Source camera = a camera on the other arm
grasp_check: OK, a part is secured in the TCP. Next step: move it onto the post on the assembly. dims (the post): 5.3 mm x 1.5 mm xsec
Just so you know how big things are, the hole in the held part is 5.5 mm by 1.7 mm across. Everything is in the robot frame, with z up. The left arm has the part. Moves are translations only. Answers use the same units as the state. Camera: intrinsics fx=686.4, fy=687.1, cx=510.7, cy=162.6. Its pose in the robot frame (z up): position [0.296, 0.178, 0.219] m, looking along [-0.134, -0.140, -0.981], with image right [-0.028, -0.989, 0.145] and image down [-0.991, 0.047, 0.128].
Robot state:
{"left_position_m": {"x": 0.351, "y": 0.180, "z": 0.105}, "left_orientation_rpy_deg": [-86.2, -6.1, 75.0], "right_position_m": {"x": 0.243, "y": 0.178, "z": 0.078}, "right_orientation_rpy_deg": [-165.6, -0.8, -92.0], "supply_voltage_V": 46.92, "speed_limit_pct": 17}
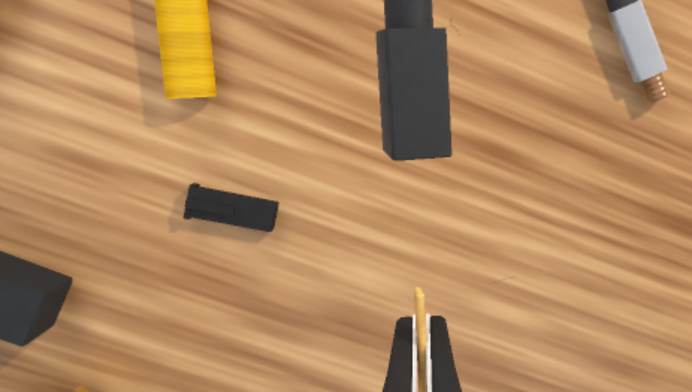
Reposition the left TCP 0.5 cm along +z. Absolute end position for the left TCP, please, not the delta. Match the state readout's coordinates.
{"x": 0.351, "y": 0.180, "z": 0.110}
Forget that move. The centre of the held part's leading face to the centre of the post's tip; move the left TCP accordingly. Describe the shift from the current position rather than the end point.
{"x": -0.029, "y": 0.001, "z": -0.018}
